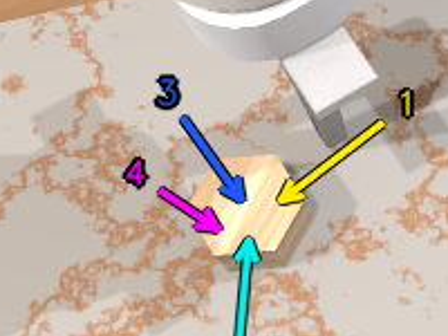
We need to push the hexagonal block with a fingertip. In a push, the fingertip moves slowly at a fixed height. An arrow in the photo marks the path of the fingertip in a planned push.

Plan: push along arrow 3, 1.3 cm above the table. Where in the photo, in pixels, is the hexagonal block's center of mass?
[251, 213]

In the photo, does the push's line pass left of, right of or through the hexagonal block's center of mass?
Through it

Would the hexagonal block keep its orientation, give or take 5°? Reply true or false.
true
